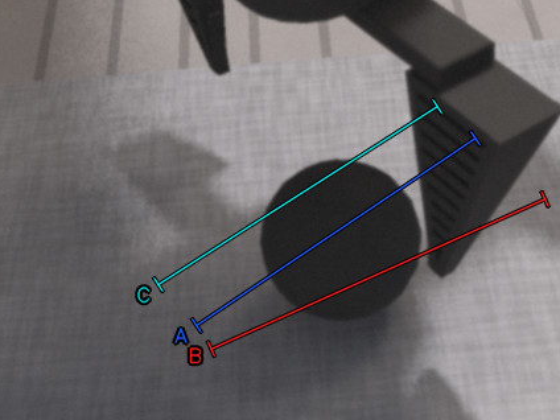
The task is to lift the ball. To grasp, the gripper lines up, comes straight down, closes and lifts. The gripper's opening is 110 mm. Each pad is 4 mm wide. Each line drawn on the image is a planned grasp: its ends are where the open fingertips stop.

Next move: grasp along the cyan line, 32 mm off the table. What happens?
It slips out as the fingers close.
